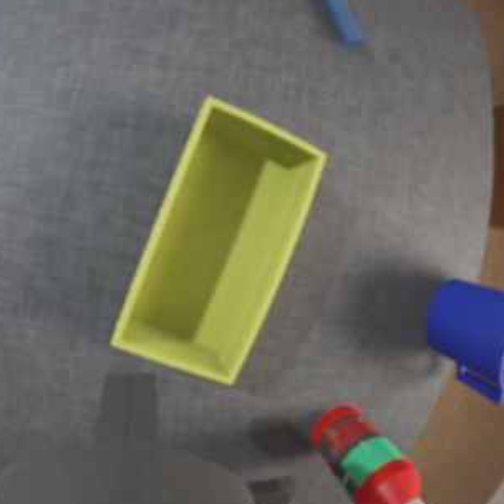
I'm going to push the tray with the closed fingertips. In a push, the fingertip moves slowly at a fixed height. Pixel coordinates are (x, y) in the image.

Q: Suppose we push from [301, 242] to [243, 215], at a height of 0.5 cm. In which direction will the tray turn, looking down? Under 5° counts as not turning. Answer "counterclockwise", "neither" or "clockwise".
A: counterclockwise
